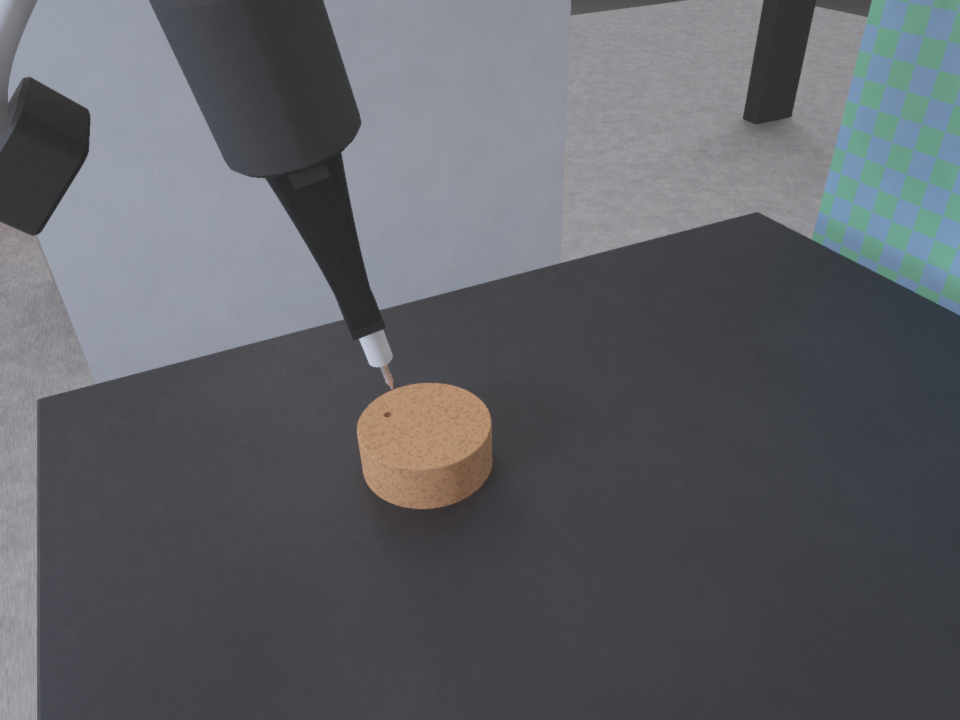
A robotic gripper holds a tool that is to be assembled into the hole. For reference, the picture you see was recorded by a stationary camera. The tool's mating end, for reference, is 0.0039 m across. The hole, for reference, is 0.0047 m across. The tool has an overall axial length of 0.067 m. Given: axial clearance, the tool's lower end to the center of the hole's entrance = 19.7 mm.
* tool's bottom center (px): x=392, y=388
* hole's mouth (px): x=387, y=414
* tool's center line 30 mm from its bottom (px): x=376, y=348
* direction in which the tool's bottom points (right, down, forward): [0.19, 0.71, 0.68]
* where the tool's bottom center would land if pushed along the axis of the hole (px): x=395, y=417

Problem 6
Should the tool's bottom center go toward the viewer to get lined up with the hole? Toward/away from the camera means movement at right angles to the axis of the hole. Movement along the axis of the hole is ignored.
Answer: no

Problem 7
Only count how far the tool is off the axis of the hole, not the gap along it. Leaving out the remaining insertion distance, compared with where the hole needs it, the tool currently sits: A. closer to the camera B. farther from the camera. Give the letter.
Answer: A

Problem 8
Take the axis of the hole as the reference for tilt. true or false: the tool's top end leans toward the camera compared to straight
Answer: true

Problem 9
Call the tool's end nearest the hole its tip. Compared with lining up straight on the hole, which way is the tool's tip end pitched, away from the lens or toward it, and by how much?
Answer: Away from the lens, 7.2°
